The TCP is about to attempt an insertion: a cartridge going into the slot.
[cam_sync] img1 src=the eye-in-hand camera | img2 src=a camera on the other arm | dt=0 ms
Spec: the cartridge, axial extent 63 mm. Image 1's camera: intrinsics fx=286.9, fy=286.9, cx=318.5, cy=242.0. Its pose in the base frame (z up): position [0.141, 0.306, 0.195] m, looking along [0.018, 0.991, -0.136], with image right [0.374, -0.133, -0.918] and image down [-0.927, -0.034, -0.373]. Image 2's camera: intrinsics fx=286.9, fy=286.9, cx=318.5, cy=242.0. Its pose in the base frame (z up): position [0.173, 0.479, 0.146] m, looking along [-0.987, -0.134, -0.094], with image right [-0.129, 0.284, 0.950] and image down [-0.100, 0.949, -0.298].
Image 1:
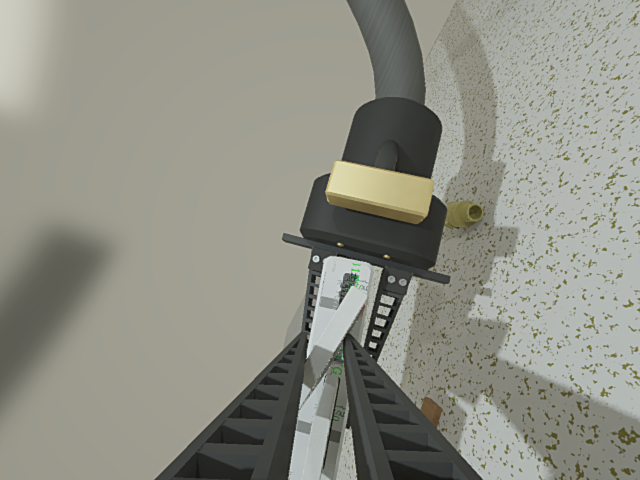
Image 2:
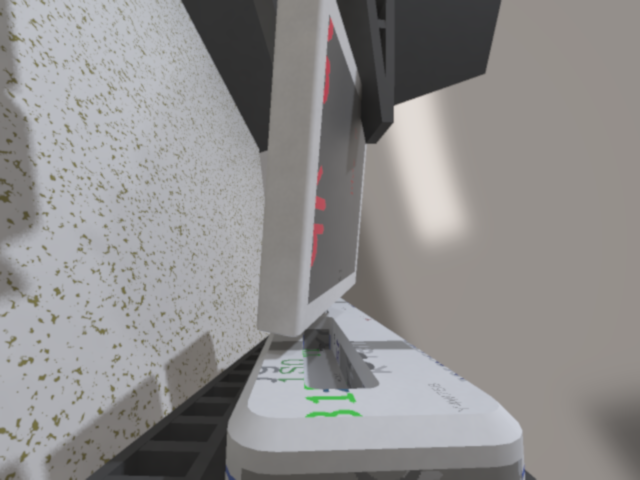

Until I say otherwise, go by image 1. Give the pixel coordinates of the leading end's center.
(339, 336)

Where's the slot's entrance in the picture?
(343, 318)

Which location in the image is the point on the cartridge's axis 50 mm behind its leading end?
(329, 344)

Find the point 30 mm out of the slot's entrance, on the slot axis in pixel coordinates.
(340, 327)

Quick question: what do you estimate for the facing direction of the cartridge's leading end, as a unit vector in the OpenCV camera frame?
[0.17, 0.24, 0.96]

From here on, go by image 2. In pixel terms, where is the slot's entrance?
(324, 336)

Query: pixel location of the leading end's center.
(321, 299)

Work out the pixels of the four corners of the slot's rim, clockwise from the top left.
(301, 316), (332, 316), (383, 388), (304, 389)

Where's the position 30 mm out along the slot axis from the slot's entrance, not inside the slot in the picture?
(325, 211)

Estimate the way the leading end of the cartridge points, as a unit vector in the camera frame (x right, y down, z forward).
[-0.08, 1.00, 0.05]

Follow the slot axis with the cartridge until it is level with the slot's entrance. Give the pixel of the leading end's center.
(321, 328)

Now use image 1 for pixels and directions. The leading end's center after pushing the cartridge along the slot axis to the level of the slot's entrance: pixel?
(340, 333)

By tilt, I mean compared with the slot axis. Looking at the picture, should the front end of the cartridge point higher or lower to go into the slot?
higher

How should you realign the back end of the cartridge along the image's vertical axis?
Tilt it down

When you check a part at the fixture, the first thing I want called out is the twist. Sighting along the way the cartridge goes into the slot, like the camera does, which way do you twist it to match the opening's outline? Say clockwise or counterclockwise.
counterclockwise

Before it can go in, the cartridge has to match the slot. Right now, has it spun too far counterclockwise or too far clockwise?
clockwise

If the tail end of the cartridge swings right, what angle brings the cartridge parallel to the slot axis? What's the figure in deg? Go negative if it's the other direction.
+1

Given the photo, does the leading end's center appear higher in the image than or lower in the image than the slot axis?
Lower

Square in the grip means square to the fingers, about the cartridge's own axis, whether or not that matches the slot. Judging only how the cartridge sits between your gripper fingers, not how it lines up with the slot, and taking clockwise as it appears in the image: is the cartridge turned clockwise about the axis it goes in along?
Yes

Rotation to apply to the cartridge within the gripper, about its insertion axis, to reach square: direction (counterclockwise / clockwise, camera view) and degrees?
counterclockwise, 32°

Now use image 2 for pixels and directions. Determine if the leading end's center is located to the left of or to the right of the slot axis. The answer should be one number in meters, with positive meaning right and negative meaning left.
-0.0008

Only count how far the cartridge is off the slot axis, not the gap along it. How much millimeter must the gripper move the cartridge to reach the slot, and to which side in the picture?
0.8 mm to the right
